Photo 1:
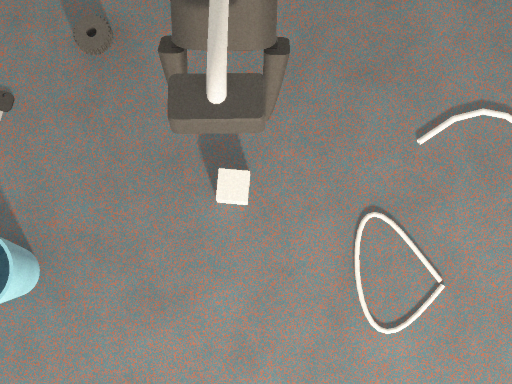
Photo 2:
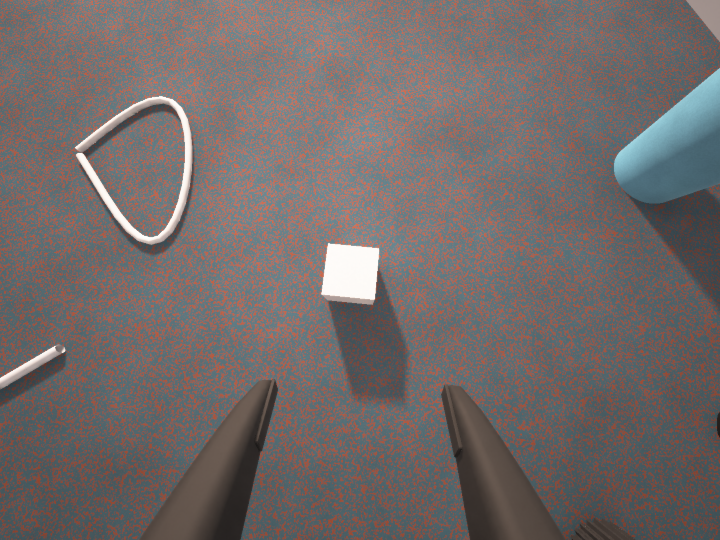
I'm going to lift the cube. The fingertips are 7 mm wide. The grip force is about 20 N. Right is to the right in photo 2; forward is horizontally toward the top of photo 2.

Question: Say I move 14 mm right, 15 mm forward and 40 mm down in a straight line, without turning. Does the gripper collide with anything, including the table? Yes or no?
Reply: No
